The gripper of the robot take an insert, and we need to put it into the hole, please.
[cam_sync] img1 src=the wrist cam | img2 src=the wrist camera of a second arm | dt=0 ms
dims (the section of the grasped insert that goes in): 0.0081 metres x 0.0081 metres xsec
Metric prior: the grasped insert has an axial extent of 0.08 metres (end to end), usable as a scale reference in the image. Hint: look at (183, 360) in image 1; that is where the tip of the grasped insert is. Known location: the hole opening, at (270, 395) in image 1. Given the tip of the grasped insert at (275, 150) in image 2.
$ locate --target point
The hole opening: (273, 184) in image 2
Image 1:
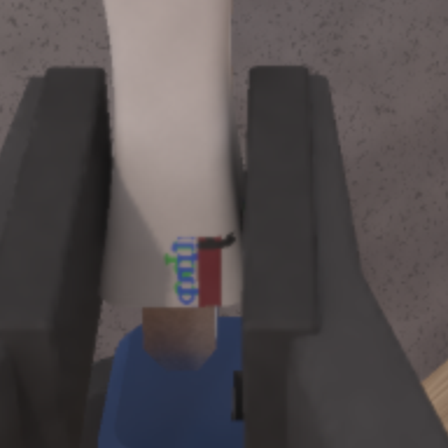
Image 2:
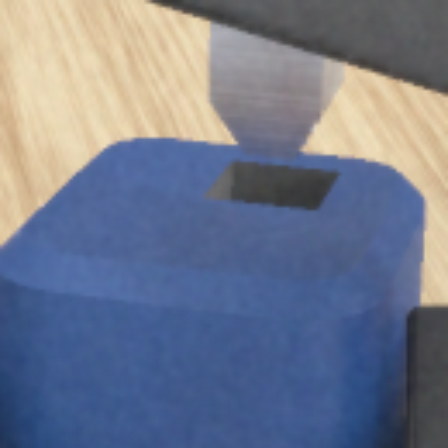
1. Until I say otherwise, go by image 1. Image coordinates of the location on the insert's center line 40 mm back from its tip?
(173, 37)
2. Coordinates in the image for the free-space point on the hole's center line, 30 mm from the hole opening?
(267, 163)
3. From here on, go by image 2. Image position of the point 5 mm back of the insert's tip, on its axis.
(278, 83)
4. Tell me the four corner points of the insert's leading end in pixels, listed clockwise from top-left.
(257, 139), (305, 144), (294, 160), (245, 155)
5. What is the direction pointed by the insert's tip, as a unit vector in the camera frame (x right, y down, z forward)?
[-0.04, 0.97, 0.22]
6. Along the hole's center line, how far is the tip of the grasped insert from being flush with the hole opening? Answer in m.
0.0064 m
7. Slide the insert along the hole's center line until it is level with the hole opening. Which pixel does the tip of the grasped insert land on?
(272, 233)
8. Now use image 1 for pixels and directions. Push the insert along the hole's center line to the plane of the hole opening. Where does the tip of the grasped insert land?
(184, 409)
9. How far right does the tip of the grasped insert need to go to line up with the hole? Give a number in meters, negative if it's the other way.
0.0101
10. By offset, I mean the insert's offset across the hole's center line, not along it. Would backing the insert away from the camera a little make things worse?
No
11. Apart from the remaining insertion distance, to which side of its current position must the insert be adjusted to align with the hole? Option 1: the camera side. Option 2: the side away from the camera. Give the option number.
2
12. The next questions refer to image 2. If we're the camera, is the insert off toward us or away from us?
toward us
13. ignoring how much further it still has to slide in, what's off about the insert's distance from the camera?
it's too close
